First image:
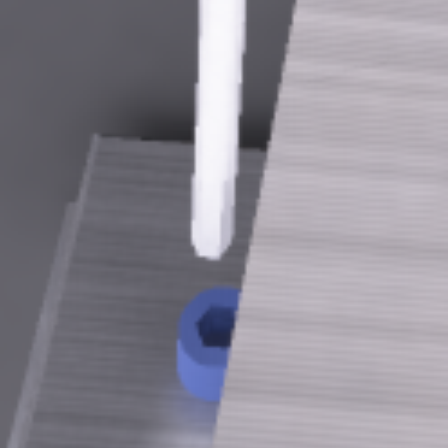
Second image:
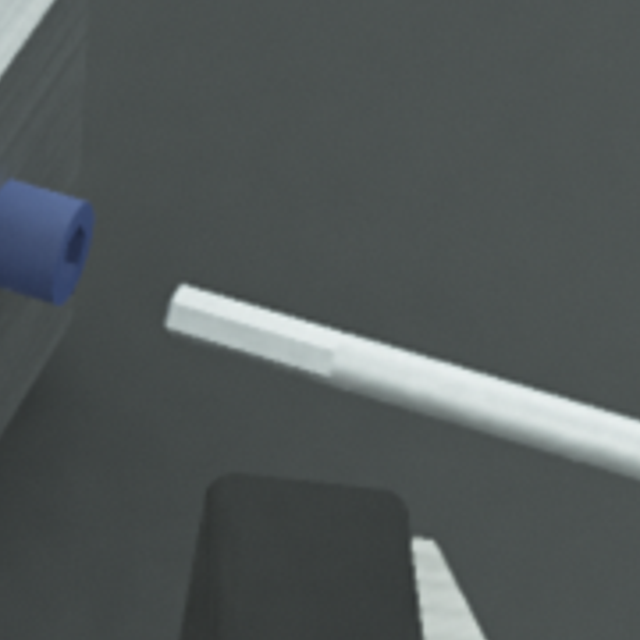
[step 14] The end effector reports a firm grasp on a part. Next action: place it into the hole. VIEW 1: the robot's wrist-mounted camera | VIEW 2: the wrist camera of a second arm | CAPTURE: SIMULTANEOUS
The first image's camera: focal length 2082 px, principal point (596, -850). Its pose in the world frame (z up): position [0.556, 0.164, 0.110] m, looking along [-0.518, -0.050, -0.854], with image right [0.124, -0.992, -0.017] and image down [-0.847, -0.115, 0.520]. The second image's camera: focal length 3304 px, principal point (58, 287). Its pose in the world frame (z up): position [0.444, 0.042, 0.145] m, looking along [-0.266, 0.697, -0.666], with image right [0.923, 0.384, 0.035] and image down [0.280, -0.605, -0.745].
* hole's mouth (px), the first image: (219, 326)
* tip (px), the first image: (211, 241)
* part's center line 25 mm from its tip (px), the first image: (221, 37)
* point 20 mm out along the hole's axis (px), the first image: (227, 172)
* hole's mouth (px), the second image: (73, 254)
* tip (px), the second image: (173, 309)
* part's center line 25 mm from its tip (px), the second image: (592, 436)
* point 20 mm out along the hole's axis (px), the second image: (406, 354)
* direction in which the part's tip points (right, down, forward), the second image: [-0.92, -0.28, 0.27]
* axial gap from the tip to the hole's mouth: 5.8 mm
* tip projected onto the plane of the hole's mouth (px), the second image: (79, 281)
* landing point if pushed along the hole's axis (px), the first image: (209, 284)
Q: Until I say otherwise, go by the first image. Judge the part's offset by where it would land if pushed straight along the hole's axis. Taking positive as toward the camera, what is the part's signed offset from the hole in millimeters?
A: -3.3 mm
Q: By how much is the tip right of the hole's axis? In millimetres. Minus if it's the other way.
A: -0.9
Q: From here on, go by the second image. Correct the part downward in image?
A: No
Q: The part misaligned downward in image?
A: Yes
